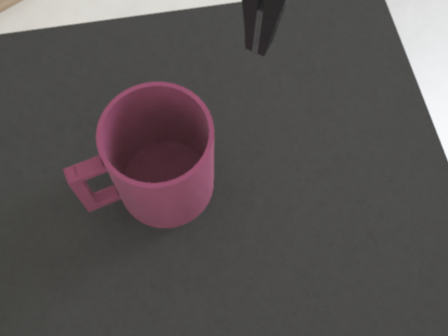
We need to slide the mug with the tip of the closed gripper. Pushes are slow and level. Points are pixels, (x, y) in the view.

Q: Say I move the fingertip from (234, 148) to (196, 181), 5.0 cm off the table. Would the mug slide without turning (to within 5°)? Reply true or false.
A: false
